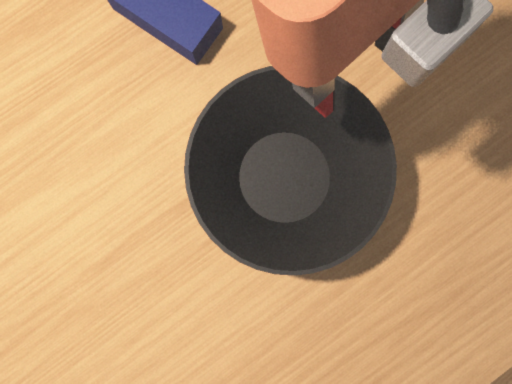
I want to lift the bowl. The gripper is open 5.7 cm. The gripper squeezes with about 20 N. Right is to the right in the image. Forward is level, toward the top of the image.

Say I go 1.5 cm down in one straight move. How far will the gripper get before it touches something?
All the way
